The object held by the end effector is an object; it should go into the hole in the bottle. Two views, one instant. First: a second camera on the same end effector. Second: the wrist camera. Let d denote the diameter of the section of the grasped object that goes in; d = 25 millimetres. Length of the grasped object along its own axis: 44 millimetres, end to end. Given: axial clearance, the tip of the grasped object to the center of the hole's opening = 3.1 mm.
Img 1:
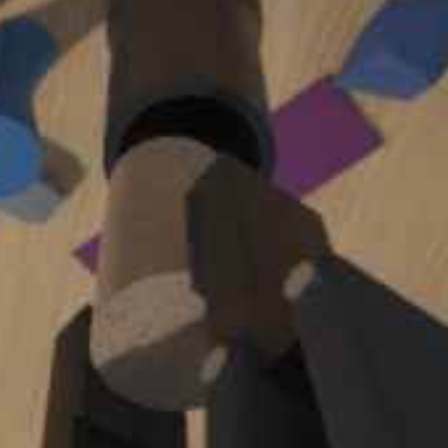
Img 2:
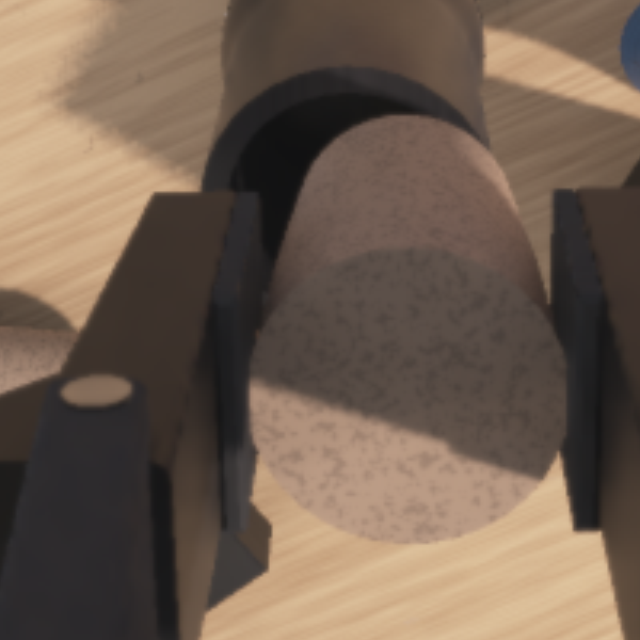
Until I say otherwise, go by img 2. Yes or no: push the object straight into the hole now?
No. Move the object 5.9 mm to the left. Then guide it straight in.
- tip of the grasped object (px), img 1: (170, 190)
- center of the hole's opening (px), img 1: (189, 158)
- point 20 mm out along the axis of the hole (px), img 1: (191, 219)
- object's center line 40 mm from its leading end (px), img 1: (177, 329)
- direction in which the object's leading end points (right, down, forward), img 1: [0.00, -0.52, 0.85]
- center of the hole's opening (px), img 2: (348, 210)
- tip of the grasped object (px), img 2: (405, 217)
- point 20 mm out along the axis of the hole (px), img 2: (346, 284)
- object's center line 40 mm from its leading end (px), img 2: (407, 380)
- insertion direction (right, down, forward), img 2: [0.04, -0.30, 0.95]
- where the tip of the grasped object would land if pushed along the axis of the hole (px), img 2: (404, 207)
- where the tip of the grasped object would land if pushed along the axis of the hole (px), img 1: (170, 181)
